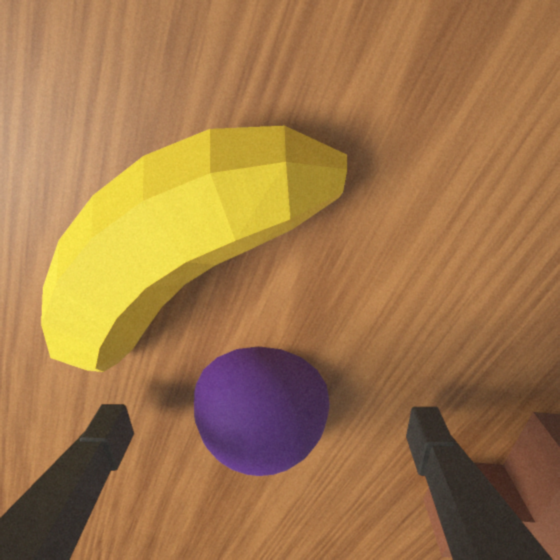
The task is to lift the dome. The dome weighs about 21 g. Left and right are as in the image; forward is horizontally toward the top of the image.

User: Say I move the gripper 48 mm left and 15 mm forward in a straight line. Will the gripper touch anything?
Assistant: Yes
